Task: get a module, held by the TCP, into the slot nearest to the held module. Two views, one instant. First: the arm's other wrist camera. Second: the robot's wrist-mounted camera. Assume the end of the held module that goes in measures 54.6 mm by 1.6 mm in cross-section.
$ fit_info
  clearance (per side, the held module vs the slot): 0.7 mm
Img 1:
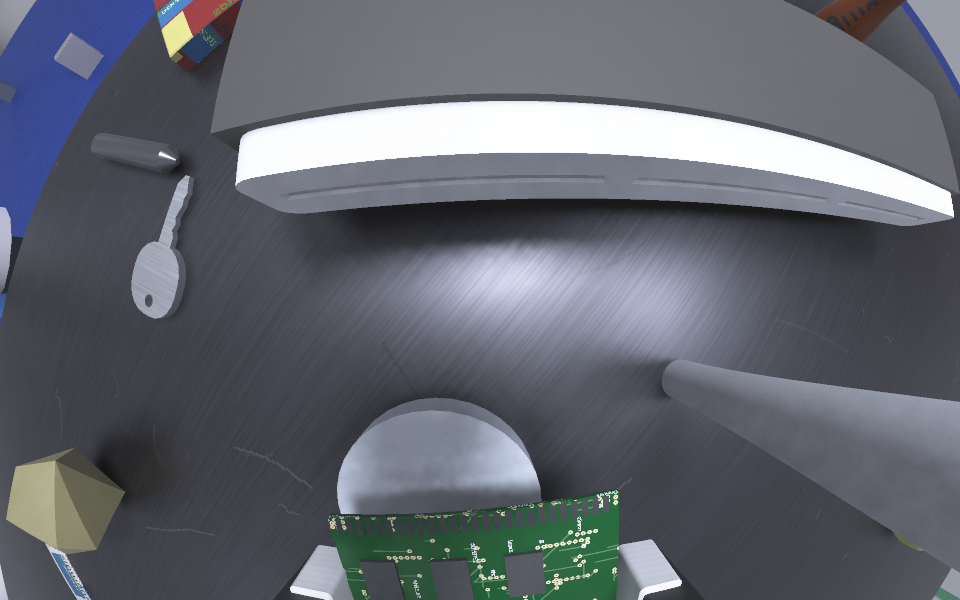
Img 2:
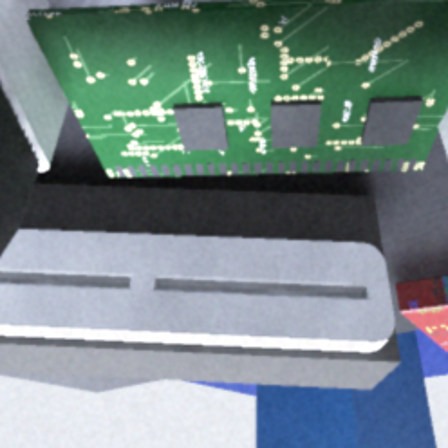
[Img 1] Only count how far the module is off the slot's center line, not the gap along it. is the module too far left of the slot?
no
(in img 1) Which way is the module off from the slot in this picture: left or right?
right
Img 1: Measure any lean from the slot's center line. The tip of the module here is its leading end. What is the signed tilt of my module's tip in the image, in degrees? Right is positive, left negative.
-4°
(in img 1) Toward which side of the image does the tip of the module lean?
Left
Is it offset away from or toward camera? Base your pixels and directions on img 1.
Away
